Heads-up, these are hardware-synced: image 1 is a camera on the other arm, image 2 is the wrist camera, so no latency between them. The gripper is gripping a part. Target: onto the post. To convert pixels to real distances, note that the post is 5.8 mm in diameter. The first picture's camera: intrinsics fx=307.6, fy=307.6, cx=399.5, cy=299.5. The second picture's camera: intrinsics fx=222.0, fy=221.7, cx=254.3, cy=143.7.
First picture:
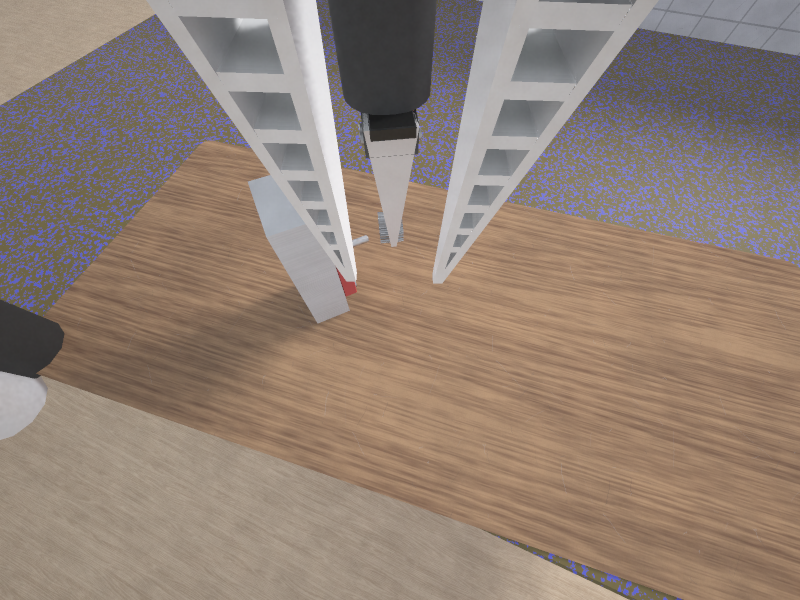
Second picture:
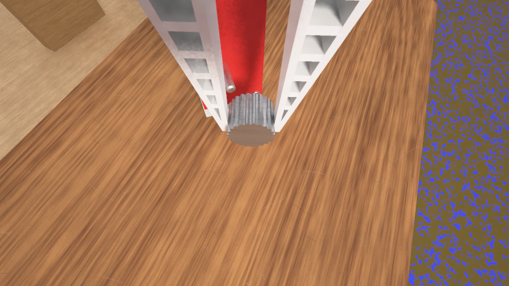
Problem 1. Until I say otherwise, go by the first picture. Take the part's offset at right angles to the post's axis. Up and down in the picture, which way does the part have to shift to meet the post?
Down
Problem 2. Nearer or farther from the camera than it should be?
farther
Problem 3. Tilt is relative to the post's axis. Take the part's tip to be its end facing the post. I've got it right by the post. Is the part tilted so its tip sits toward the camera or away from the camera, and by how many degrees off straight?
Tip away from the camera, 12°
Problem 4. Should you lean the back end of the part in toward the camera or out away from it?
away
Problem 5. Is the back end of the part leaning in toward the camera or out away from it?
toward
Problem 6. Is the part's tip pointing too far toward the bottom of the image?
No
